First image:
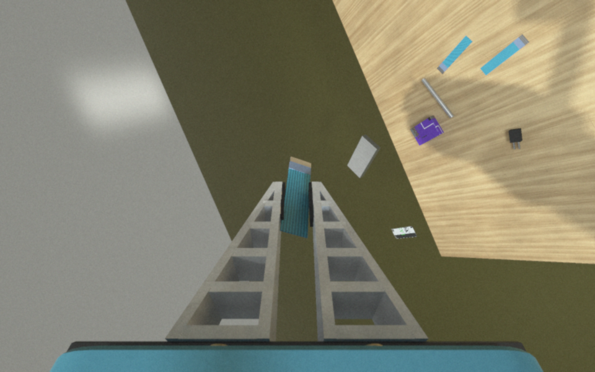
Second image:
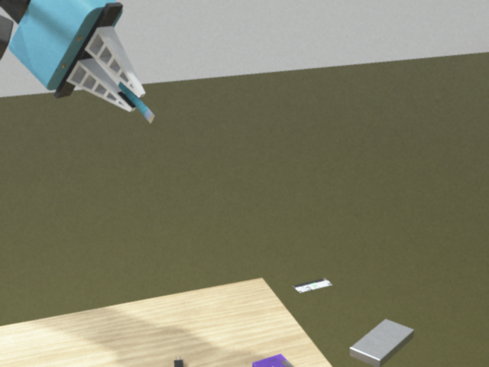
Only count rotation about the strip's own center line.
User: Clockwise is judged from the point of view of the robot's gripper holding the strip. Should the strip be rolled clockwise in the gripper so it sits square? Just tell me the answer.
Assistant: no
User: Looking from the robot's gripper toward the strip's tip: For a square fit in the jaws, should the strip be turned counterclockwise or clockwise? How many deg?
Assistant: 20 degrees counterclockwise
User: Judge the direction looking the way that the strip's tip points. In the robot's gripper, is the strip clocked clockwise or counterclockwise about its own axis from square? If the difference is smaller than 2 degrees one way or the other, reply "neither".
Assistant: clockwise
